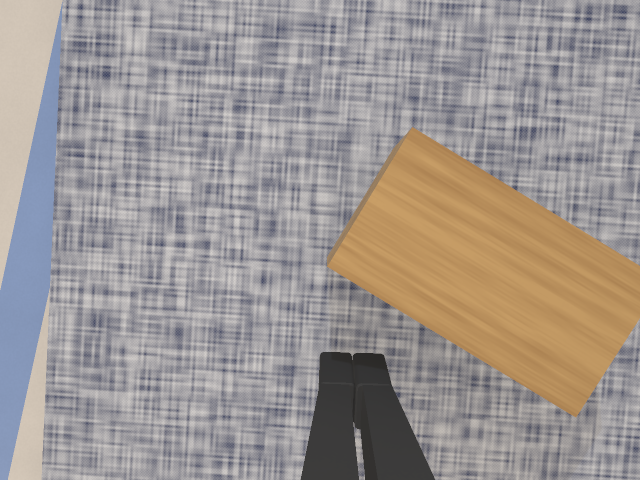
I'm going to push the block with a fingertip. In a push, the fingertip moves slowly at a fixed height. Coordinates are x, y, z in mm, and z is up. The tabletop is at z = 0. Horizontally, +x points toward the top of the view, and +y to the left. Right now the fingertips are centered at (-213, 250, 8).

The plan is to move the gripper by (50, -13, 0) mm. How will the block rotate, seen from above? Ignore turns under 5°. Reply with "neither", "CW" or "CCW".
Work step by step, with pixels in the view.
The push goes from (351, 372) to (389, 224).
In the view, it goes mostly up.
The center of mass is at (474, 267). Projected to the push's height, it's at (465, 264).
The push's line passes left of the center of mass.
Pushing up, left of the center of mass, turns it clockwise.
Answer: CW

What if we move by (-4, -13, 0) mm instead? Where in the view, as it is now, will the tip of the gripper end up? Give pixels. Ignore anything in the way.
(390, 385)

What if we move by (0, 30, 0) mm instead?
(261, 372)
